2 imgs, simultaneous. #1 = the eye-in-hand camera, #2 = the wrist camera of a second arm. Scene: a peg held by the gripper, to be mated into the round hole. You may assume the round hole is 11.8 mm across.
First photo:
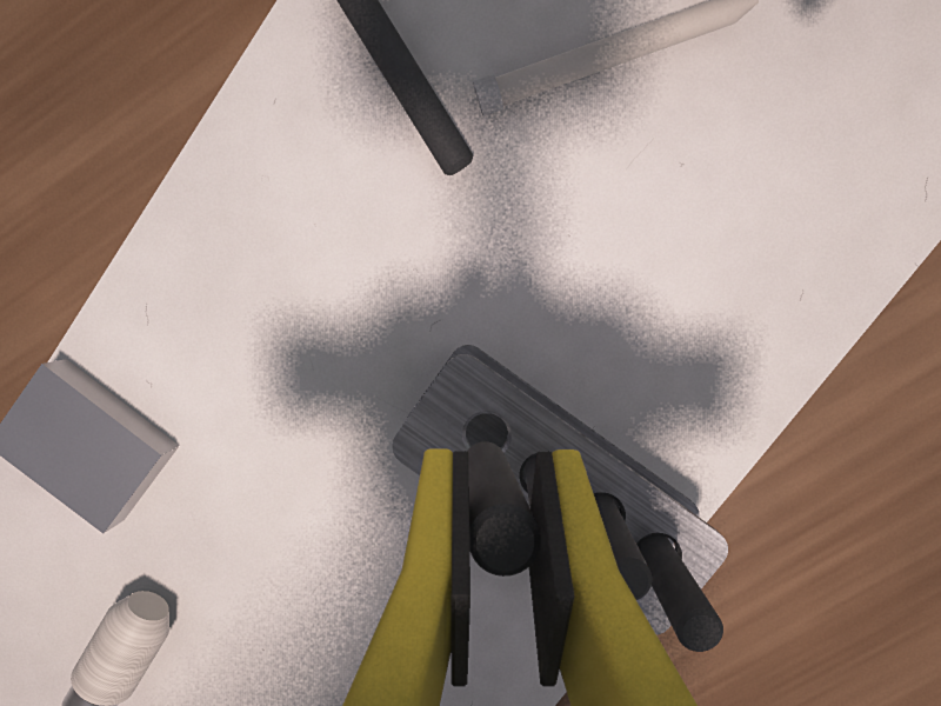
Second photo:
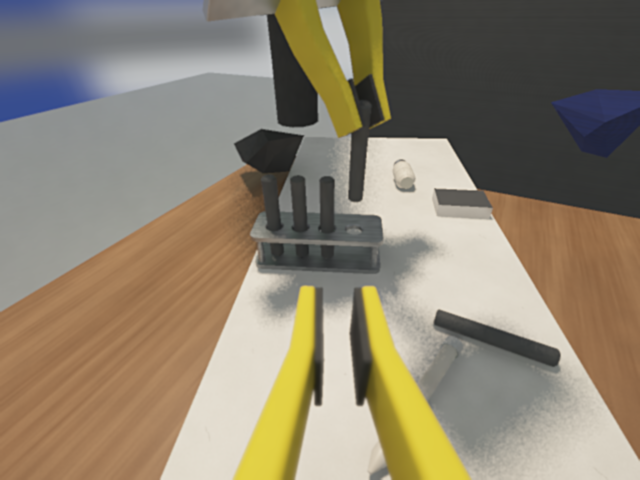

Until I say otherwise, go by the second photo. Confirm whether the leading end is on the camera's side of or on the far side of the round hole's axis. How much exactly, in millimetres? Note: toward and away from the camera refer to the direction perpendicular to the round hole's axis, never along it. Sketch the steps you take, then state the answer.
The second photo: leading end at (355, 199), round hole at (354, 229)
The first photo: leading end at (484, 462), round hole at (486, 435)
Let g be the gap along the axis, d the offset away from the second photo's camera, and s the offset to the right in the second photo
s ≈ -0.3 mm
In the second photo it looks 20.3 mm out along the axis: 0.83 g + 0.56 d = 20.3
In the first photo it looks 6.5 mm out along the axis: 0.24 g + 0.81 d - 0.53 s = 6.5
Solving: g = 24.0 mm, d = 0.7 mm
=> 0.7 mm to the far side

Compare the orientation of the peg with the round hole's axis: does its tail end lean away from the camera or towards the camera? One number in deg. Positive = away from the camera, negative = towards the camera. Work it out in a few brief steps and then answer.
If it were straight, the peg would be seen about 61° from end-on
It's seen about 54° from end-on
Its tail end leans 61 - 54 = 7° towards the camera, so its leading end points away from the camera
=> -7

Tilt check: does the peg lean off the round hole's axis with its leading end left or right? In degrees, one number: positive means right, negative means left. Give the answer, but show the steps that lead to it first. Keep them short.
Leading end at (355, 199)
50 mm back along its center line: (360, 128)
If it were straight, that would be at (359, 124)
The difference has a component of 1.4 px right
At about 1.74 px/mm, that's 1.4 / 1.74 = 0.8 mm
Its tail end leans asin(0.8 / 50) = 1° that way, so its leading end points left
=> -1

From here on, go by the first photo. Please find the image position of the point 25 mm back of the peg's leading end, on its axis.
(490, 484)

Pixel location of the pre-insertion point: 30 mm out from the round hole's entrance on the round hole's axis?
(484, 466)

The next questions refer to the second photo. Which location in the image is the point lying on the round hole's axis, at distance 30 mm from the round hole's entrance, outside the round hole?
(356, 191)

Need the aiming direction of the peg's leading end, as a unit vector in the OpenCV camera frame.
[0.02, 0.72, 0.69]

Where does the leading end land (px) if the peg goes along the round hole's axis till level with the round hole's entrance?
(353, 228)

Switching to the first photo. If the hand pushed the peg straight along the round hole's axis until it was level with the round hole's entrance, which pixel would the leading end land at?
(486, 437)

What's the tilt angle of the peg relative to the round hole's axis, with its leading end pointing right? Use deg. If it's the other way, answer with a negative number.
-4
